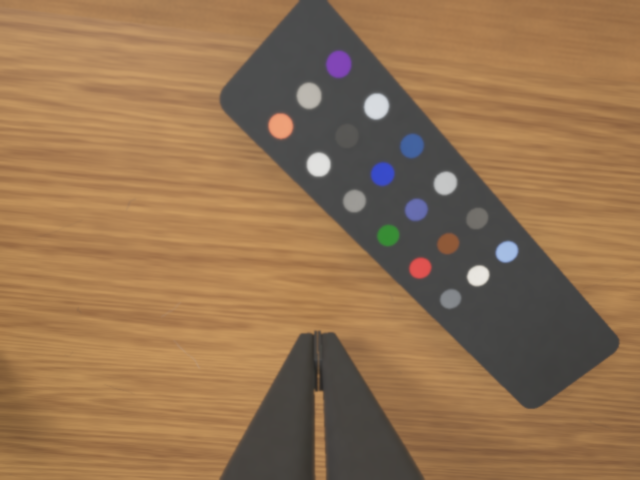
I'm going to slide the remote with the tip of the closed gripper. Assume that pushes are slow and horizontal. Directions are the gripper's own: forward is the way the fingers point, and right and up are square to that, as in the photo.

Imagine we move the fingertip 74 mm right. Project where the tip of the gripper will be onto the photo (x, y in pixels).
[518, 339]

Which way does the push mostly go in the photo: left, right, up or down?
right

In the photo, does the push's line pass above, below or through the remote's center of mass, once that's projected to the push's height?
Below it

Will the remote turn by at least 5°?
Yes

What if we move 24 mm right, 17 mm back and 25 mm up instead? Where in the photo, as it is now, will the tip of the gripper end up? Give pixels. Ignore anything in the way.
[396, 302]

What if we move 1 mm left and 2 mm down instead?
[314, 351]

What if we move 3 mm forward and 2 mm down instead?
[317, 343]

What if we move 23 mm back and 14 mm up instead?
[317, 347]
